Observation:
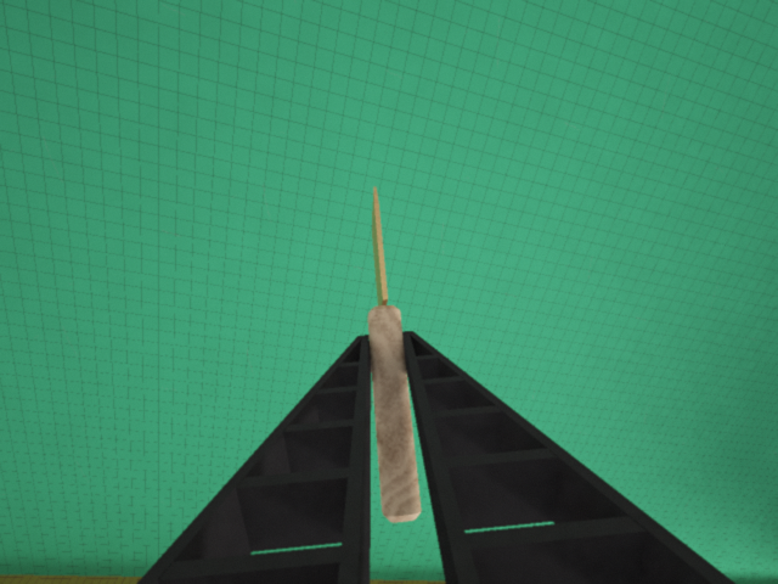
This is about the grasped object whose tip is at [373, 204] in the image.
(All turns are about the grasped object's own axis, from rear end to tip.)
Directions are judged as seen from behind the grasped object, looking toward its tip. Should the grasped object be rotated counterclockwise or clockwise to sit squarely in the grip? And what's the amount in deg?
5.5° counterclockwise
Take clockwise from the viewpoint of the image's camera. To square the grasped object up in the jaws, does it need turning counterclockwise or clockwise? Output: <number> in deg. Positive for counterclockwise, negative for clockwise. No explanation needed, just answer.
5.5
